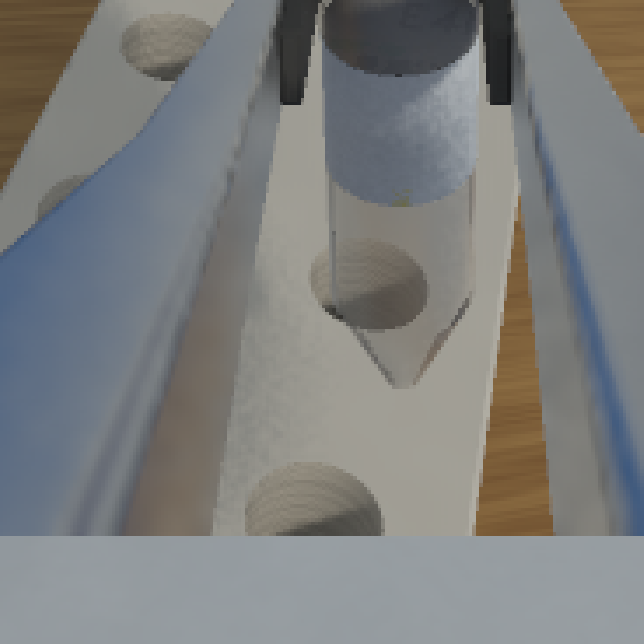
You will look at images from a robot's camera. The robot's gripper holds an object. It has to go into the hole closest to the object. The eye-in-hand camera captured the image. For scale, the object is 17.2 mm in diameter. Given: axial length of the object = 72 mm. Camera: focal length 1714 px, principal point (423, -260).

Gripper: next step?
Tilt the object's rear end 10 degrees to the right and 2 degrees further from the camera, pivoting on its tip. Shift the object 6 mm to the left and 2 mm nearer to the camera. Then push it straight in.

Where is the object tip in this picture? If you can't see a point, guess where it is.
(403, 375)

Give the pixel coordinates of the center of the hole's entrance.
(314, 521)

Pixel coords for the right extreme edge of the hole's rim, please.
(382, 541)

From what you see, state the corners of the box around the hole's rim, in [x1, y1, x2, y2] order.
[244, 461, 383, 586]

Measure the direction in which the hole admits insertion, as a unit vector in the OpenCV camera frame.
[-0.19, 0.86, 0.47]

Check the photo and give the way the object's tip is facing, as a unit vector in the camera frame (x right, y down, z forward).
[0.00, 0.88, 0.48]

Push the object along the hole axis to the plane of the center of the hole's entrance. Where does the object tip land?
(364, 522)
